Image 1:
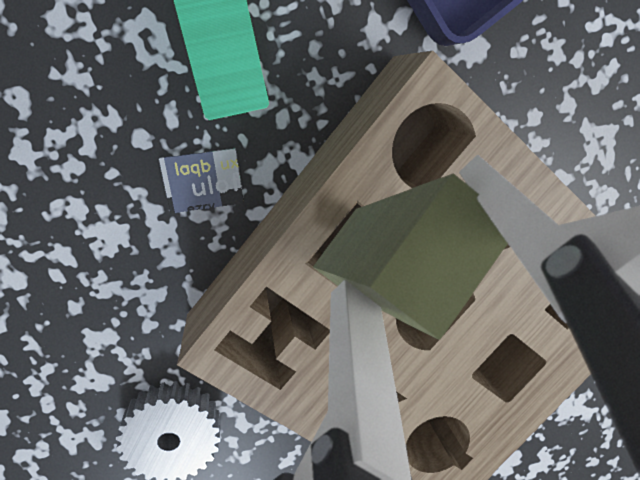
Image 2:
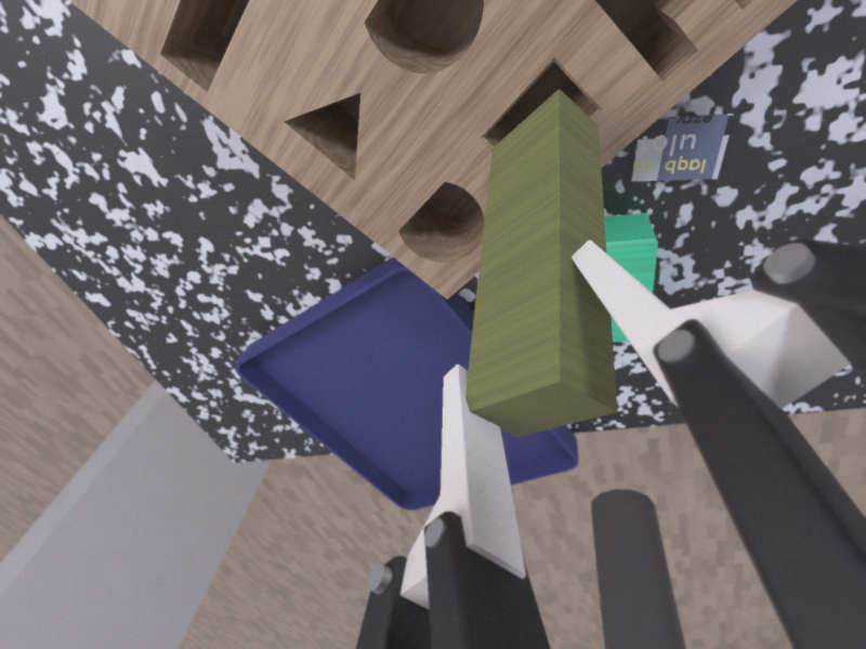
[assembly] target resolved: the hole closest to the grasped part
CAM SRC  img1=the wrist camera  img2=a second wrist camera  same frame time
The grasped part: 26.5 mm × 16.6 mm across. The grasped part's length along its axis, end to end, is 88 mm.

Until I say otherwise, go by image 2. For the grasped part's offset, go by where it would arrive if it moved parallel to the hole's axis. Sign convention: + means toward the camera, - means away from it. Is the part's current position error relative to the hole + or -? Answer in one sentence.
The error is -.
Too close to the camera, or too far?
Too far.
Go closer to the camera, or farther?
Closer.
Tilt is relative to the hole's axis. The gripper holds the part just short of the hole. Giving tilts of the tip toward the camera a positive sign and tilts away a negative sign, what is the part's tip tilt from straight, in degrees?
+18.7°
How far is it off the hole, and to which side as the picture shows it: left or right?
1.2 mm to the right
